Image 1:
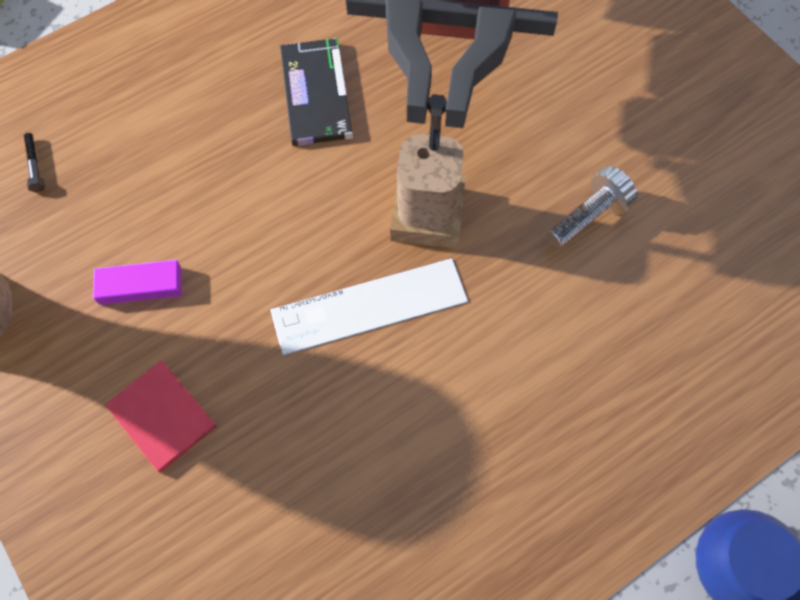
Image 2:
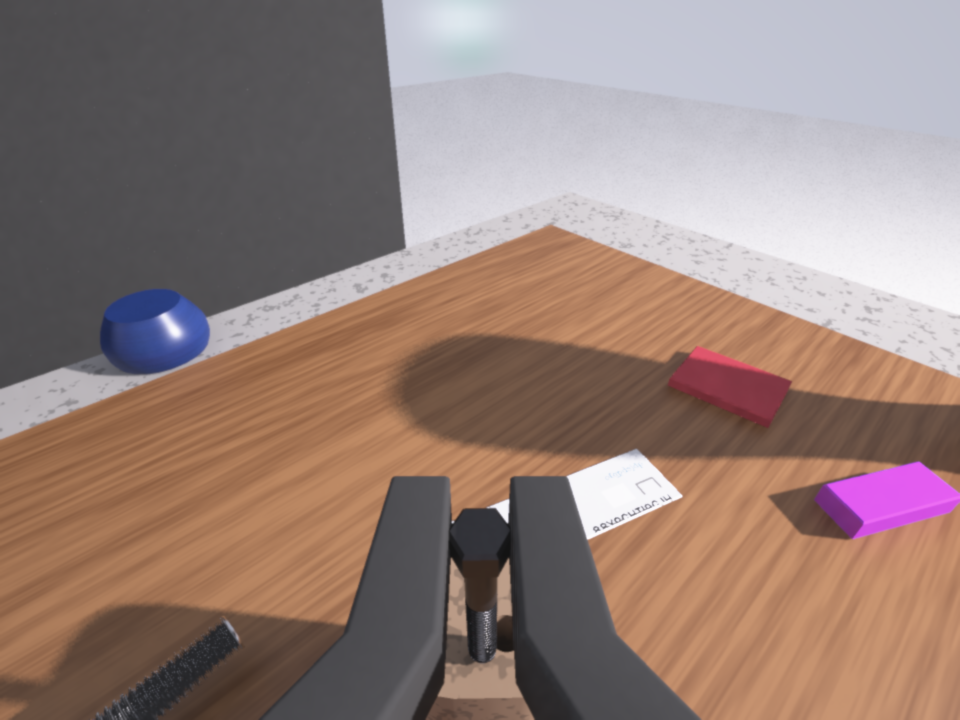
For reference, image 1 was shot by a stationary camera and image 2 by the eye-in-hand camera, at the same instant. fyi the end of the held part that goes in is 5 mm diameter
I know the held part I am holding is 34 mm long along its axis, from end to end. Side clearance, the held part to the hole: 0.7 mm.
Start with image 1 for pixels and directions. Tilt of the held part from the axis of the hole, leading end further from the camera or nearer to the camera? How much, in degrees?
0°
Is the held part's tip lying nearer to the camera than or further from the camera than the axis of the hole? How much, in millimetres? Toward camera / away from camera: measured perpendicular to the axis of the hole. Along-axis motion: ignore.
Further, 2.7 mm
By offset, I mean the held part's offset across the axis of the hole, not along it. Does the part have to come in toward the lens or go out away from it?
in
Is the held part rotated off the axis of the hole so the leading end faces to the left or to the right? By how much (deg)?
Left, 1°
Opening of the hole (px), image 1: x=423, y=153
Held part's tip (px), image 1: x=434, y=147
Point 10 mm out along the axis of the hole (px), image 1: x=424, y=140
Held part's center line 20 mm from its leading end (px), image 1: x=436, y=120
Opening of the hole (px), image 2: x=506, y=633
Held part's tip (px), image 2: x=482, y=648
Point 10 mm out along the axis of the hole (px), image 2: x=508, y=604
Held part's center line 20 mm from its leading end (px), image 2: x=481, y=586
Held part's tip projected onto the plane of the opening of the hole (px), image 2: x=482, y=651
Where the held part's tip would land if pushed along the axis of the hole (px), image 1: x=433, y=148
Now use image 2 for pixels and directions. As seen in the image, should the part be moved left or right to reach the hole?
Right
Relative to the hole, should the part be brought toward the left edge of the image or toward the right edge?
It should be brought toward the right edge.
